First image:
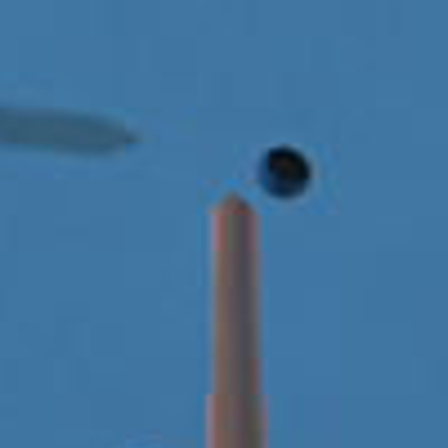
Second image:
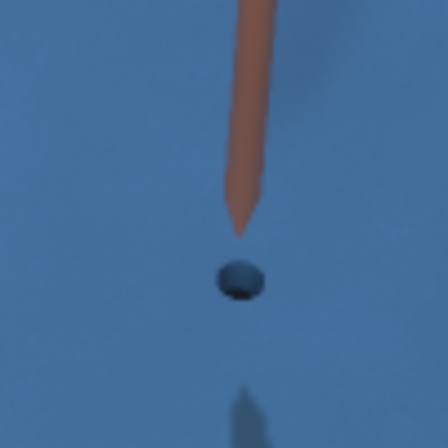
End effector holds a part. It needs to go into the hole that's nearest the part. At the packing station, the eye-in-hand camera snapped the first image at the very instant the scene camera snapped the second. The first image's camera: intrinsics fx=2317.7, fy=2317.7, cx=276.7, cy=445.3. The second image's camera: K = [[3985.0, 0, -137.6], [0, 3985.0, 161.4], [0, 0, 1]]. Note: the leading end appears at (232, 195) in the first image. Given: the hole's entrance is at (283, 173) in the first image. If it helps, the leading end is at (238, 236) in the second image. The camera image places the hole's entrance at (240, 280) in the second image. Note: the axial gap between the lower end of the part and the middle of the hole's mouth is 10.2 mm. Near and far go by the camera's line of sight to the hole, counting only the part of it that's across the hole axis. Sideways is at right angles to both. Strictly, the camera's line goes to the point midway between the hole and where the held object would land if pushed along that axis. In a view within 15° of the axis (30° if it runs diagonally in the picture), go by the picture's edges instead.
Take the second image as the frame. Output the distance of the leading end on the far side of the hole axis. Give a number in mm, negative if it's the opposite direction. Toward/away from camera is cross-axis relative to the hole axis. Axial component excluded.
-2.7
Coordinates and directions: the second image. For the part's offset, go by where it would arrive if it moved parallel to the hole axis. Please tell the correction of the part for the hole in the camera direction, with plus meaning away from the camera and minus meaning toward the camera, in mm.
+2.7 mm
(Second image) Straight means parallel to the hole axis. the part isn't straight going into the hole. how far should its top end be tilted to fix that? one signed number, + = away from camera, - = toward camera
-11°
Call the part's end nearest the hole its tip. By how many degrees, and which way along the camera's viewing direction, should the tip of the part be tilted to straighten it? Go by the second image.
11° away from the camera
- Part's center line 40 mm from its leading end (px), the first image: (236, 419)
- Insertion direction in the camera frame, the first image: [0.17, -0.43, 0.89]
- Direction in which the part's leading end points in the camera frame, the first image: [-0.02, -0.44, 0.90]
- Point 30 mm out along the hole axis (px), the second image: (271, 76)
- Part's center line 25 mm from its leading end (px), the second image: (256, 20)
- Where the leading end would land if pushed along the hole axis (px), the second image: (229, 302)
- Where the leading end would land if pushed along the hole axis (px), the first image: (255, 153)
